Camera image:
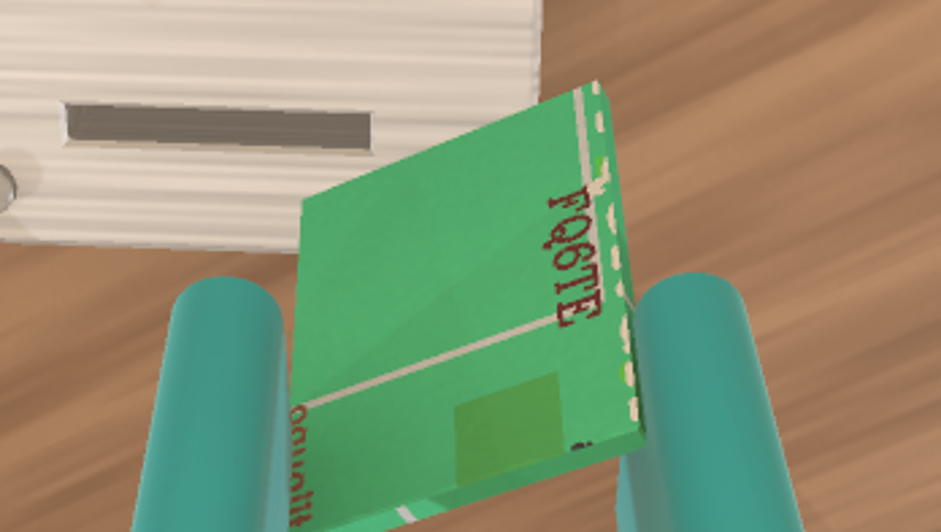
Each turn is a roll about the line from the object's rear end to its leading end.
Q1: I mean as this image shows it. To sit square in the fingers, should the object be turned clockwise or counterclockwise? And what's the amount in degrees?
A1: 27 degrees clockwise
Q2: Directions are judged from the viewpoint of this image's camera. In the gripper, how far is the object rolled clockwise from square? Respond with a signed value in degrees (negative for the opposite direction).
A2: -27
